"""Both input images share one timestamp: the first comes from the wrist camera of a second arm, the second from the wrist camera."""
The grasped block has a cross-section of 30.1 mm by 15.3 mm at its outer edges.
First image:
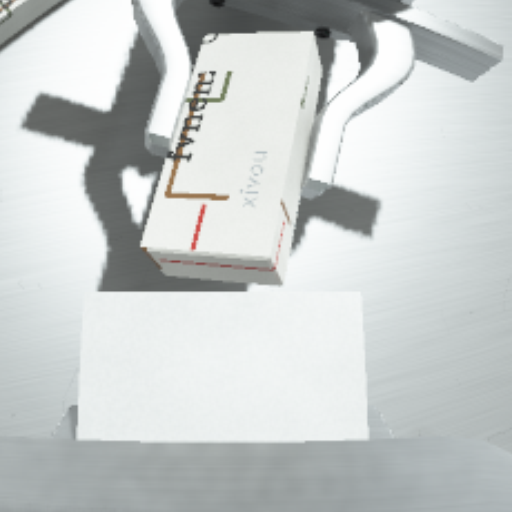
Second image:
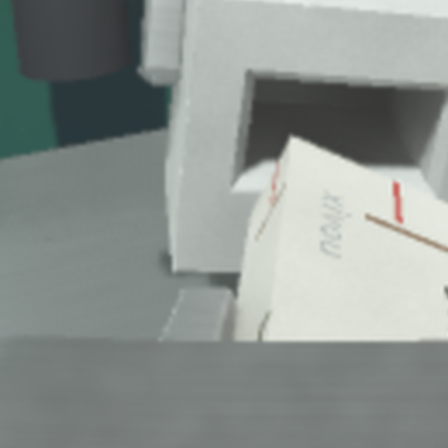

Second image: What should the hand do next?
Swing the grasped block's tail end 12 degrees right and 4 degrees away from the camera, pivoting on its tip. Twist it 17 degrees counterclockwise, as seen from its tail end. Move the grasped block 0.0029 m right and 0.0050 m towards the camera. Then guide it straight in.
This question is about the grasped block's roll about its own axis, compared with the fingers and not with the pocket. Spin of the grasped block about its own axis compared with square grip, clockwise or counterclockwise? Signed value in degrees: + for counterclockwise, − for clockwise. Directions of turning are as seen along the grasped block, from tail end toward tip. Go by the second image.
-27
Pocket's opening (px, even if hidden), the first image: [211, 322]
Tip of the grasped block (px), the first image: [212, 268]
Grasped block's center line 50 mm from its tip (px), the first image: [253, 94]
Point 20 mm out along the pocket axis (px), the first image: [211, 233]
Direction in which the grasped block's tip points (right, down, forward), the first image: [-0.21, 0.92, -0.33]
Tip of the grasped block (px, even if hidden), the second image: [359, 211]
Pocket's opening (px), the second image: [347, 138]
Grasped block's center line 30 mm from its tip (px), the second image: [361, 335]
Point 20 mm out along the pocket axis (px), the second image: [375, 199]
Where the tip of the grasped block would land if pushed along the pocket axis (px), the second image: [341, 168]
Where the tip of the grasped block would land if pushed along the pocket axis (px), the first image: [211, 329]
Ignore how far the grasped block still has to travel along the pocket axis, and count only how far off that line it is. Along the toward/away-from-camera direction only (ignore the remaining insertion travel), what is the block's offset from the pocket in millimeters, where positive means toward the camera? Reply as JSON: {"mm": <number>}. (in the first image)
{"mm": -5.8}
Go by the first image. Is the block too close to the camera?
No.
